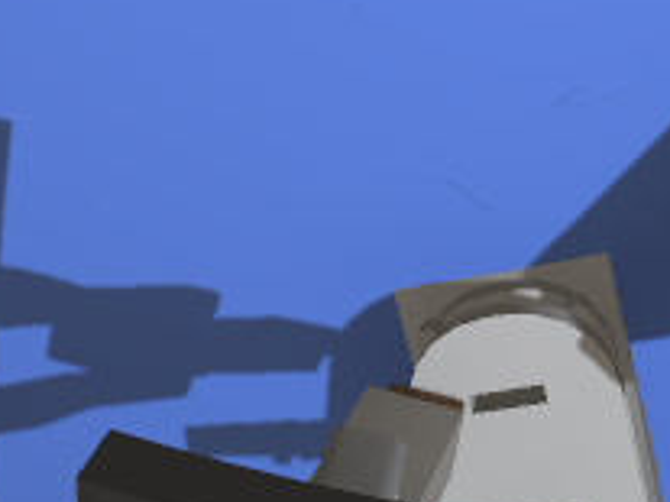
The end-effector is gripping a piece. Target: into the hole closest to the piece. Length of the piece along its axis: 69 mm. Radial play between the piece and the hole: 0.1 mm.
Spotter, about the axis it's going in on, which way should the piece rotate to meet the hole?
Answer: Counterclockwise
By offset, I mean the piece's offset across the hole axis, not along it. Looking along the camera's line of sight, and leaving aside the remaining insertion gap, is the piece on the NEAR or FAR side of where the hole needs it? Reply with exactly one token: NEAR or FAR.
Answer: FAR
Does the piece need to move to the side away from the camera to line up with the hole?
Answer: No
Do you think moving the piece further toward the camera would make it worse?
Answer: No
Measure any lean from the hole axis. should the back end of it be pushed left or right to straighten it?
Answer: right
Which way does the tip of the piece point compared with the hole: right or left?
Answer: Right
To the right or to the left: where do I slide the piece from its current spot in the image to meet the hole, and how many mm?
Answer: To the right, 14.4 mm
